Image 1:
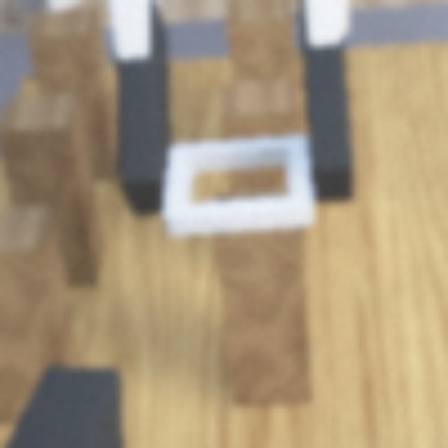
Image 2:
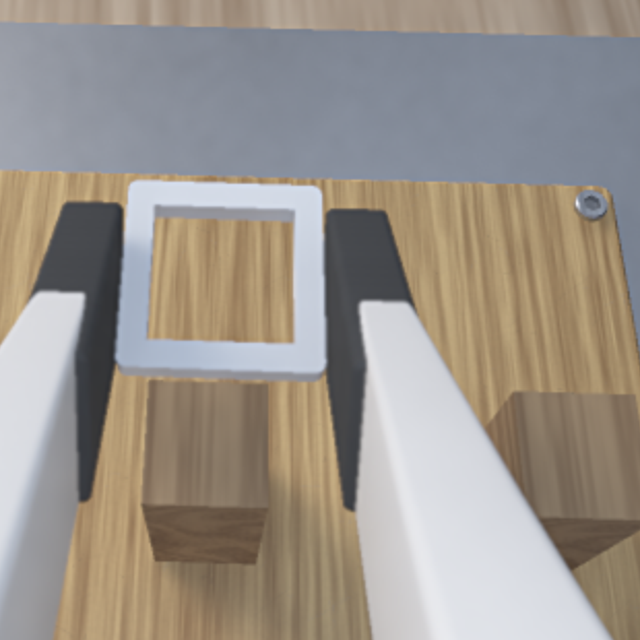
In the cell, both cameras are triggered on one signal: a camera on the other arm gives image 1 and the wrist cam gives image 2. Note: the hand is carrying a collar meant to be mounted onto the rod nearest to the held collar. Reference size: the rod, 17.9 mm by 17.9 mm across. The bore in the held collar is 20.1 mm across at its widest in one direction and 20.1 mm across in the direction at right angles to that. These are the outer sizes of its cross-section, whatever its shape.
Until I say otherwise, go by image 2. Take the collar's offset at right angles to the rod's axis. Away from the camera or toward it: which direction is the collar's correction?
Toward the camera.
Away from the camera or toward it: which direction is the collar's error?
Away from the camera.
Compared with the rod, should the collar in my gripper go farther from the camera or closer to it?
It should go closer to the camera.
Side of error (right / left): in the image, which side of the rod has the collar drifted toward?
Right
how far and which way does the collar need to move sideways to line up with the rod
2.0 mm left
